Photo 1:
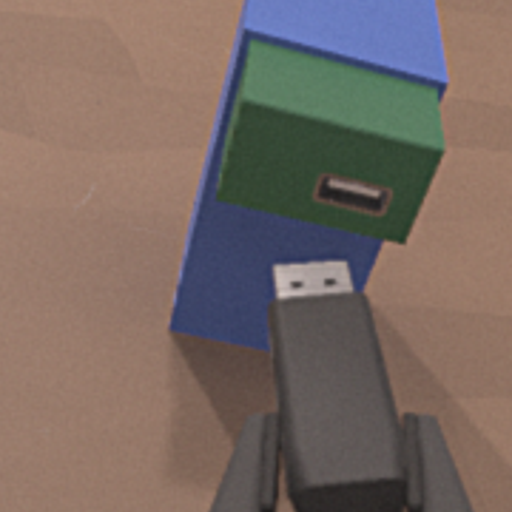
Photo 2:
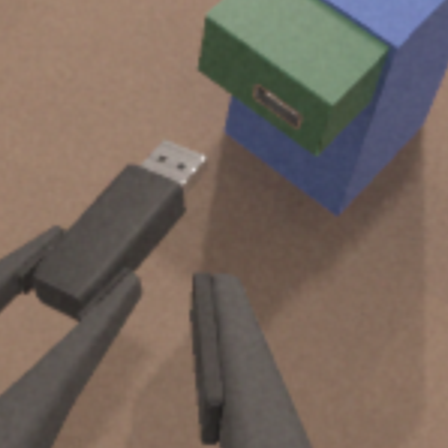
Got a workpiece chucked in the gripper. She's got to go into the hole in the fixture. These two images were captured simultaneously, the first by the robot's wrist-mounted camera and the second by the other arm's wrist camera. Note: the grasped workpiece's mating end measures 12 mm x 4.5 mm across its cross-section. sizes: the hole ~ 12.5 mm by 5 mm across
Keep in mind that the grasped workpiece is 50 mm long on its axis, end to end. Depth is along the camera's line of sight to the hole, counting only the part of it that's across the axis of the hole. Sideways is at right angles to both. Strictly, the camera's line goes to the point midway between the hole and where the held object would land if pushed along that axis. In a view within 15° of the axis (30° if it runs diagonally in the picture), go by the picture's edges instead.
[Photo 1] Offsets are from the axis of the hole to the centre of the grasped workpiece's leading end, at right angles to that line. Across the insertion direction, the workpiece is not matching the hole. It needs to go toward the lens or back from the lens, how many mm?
Back from the lens, 1.3 mm.

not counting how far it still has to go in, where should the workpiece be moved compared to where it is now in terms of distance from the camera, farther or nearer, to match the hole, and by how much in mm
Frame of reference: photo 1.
farther, 1.3 mm

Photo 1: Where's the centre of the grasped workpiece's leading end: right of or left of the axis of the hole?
Left

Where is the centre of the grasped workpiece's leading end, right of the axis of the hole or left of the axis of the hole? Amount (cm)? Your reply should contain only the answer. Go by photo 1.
Left, 0.73 cm

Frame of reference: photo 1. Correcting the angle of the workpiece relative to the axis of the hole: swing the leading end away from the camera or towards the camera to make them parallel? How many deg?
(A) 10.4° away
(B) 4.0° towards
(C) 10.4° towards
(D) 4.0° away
B

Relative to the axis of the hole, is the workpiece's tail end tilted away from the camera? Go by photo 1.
No

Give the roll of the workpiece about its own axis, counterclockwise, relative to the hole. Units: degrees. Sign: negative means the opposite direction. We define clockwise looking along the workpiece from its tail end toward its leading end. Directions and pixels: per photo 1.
16.5

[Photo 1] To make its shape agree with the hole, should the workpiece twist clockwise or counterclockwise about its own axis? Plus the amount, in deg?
Clockwise, 16.5°
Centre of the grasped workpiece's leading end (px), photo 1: [310, 274]
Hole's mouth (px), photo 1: [352, 194]
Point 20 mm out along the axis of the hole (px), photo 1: [353, 262]
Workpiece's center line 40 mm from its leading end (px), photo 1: [342, 449]
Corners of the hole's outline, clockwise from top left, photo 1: [323, 175], [389, 191], [381, 213], [316, 197]
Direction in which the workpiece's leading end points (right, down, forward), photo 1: [-0.13, -0.59, 0.80]
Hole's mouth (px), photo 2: [277, 106]
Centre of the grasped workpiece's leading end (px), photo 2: [186, 154]
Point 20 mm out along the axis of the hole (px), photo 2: [223, 158]
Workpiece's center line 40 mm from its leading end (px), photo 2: [84, 269]
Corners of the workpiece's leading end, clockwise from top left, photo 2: [163, 138], [207, 155], [209, 169], [165, 152]
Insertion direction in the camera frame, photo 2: [0.68, -0.60, 0.42]
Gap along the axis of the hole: 2.46 cm
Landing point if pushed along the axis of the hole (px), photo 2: [252, 90]
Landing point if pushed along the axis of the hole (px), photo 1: [313, 188]
